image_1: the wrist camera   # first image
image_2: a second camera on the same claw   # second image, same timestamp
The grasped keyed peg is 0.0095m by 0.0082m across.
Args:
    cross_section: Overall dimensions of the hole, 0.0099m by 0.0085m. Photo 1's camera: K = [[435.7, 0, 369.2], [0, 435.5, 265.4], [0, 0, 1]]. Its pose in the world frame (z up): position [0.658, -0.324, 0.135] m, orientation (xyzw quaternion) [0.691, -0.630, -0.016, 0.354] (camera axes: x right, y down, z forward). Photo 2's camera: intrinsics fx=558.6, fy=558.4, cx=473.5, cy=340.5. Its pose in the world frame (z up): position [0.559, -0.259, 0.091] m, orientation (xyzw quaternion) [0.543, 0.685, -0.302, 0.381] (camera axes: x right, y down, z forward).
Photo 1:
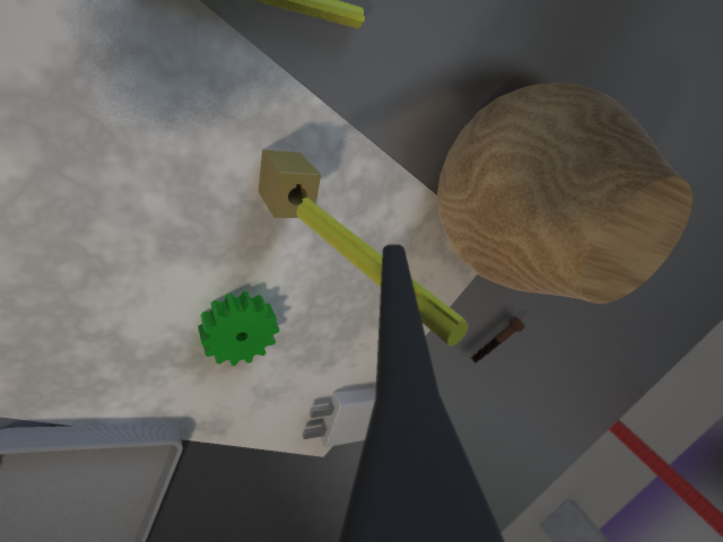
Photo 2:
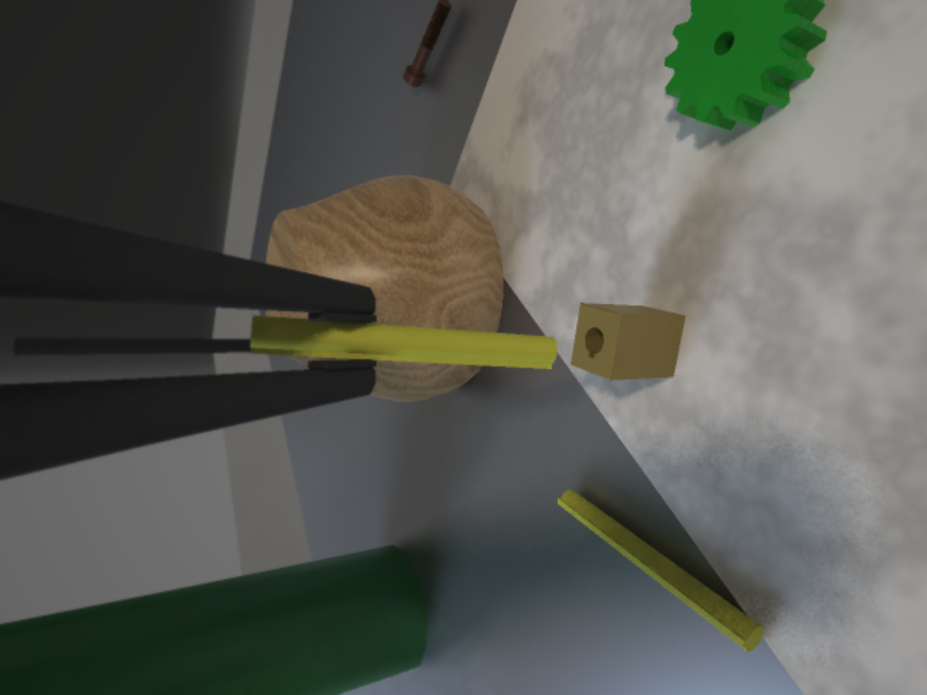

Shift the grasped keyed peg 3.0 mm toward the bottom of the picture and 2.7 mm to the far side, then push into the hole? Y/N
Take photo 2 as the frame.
No. That move goes the wrong way. Tilt the grasped keyed peg's back end 4° toward the bottom of the picture and 12° to the near side, pivoting on its leading end. Roll it 13° clockwise, as seen from its back end. Move the grasped keyed peg 3.0 mm toward the top of the picture and 2.7 mm to the far side. Then push it straight in.

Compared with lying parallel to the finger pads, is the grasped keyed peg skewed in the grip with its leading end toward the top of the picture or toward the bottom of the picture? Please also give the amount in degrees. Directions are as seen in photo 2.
down, 4°
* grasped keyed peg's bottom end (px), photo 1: (305, 210)
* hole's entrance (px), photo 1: (297, 196)
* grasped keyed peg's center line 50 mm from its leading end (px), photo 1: (384, 274)
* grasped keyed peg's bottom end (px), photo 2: (550, 350)
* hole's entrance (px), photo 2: (593, 340)
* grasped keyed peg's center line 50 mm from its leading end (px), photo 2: (382, 339)
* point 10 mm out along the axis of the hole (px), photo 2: (569, 340)
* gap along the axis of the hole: 19.9 mm
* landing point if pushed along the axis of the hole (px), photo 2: (599, 350)
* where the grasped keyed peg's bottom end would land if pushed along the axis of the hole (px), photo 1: (291, 191)

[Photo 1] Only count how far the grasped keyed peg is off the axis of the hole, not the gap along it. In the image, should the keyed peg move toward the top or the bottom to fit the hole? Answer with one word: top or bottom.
bottom

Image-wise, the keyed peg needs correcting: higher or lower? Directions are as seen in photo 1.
Lower
